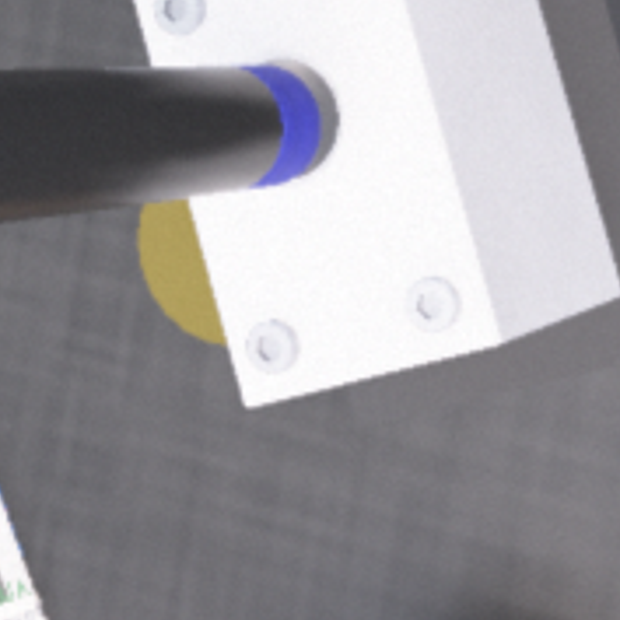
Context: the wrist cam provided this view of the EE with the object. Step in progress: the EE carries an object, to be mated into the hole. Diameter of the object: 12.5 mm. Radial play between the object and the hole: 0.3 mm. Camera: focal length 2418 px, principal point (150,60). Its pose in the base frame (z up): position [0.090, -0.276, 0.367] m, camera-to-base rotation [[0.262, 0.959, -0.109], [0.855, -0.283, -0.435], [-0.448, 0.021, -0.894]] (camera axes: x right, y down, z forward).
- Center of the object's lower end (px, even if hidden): (267,125)
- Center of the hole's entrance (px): (278,119)
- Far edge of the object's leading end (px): (221,130)
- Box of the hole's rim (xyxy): [223, 58, 335, 180]
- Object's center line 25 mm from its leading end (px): (159,134)
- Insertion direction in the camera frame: [0.45, -0.02, 0.89]
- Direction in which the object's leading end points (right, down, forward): [0.44, -0.01, 0.90]
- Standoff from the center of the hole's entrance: 10.6 mm
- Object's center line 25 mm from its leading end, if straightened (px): (157,138)
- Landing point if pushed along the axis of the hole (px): (308,121)

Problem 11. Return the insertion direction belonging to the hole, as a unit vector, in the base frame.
[0.00, 0.00, -1.00]

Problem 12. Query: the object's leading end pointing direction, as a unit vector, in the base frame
[0.01, -0.01, -1.00]

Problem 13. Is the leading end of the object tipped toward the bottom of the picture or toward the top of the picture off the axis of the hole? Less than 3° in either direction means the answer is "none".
none

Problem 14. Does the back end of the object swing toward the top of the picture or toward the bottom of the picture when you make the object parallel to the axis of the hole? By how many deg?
Down, 0.8°

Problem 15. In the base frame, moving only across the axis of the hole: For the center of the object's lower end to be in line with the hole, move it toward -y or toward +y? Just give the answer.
-y

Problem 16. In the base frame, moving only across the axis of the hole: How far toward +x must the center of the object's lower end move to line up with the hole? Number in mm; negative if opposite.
-1.1

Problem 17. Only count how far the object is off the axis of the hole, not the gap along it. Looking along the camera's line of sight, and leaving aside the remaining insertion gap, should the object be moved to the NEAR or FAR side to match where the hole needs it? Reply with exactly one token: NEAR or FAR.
FAR

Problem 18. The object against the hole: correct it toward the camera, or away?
away
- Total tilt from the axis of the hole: 0.9°
